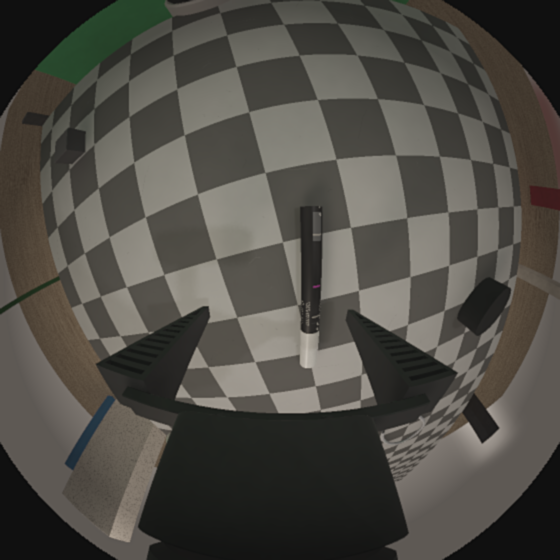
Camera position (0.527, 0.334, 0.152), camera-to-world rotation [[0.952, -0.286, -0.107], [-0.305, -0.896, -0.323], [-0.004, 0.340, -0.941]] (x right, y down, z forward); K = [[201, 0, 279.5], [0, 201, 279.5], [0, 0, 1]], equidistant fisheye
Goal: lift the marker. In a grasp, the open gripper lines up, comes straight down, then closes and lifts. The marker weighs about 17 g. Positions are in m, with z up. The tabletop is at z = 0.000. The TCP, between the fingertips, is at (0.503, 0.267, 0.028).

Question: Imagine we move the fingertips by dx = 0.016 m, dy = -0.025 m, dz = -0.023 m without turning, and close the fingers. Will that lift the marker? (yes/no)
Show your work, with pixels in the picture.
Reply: Open fingertips: (246, 319) and (360, 320)
Their height above the table: 0.005 m
Way in: clear.
The fingers overlap it by 0.011 m from their tips.
Width at the pads: 0.015 m
Once gripped, the pads press on it head-on.
Weight: about 17 g
Center of mass: (310, 297), 0.023 m horizontally from the middle of where it's gripped
The pads can hold that.
Answer: yes

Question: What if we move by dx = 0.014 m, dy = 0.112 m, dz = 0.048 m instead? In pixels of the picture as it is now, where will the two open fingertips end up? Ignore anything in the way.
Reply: (125, 141) and (351, 122)

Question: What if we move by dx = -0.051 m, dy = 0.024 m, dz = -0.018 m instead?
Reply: (157, 292) and (271, 296)
